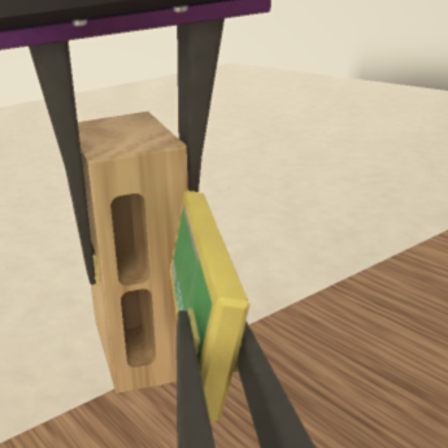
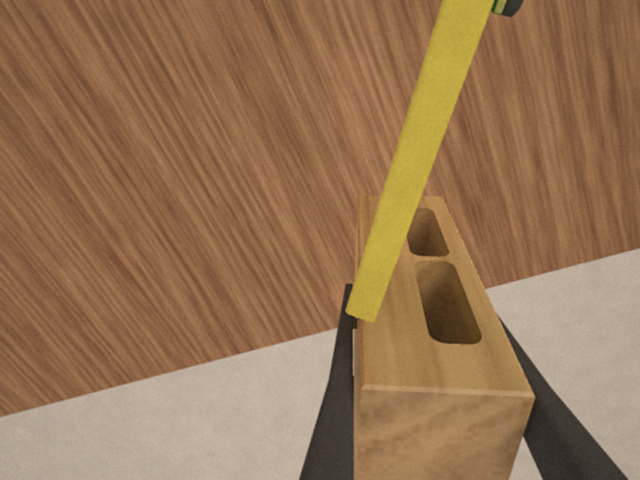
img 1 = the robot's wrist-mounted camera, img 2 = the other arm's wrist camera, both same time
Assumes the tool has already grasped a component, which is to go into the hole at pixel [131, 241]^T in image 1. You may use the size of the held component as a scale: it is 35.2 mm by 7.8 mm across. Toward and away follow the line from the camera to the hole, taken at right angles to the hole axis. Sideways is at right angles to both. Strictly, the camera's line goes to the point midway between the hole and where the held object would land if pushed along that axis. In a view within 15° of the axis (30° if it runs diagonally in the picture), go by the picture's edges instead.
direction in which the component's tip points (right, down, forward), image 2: [-0.19, 0.80, 0.56]
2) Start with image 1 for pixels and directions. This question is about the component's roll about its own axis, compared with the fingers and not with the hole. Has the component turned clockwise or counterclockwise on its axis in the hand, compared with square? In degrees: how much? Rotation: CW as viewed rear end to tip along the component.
7° clockwise
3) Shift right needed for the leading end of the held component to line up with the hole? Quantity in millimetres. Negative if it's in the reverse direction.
-21
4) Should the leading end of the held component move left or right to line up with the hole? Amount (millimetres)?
21 mm left
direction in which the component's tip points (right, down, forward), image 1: [0.07, -0.37, 0.93]
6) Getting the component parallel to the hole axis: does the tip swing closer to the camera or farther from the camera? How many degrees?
10° closer
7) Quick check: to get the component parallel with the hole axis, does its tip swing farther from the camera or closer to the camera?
closer
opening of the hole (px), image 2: (443, 296)
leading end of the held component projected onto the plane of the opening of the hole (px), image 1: (181, 226)
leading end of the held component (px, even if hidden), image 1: (186, 233)
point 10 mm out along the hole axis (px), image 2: (447, 267)
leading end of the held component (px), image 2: (372, 281)
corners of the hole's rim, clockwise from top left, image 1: (109, 197), (143, 191), (150, 281), (119, 287)
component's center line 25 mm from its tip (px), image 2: (397, 208)
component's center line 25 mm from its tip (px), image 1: (192, 257)
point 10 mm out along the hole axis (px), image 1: (136, 252)
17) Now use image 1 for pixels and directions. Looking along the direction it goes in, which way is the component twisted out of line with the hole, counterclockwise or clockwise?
It's twisted 13° clockwise out of line.
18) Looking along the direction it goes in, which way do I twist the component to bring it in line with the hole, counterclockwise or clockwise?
Twist it 13° counterclockwise.
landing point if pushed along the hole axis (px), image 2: (371, 299)
